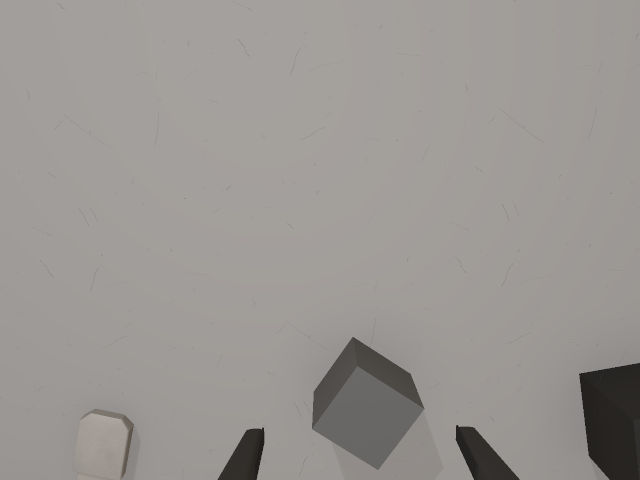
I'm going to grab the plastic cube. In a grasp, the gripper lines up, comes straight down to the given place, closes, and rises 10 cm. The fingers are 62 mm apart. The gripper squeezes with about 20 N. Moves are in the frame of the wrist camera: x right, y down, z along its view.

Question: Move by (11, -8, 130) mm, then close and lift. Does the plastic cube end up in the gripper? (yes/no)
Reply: no

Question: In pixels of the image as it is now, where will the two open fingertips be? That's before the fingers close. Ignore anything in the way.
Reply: (308, 333) and (414, 332)

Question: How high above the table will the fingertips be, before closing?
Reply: 18 mm

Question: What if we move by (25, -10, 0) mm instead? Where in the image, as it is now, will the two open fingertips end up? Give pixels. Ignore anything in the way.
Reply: (341, 404) and (533, 402)

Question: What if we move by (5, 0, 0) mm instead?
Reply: (278, 434) and (470, 432)
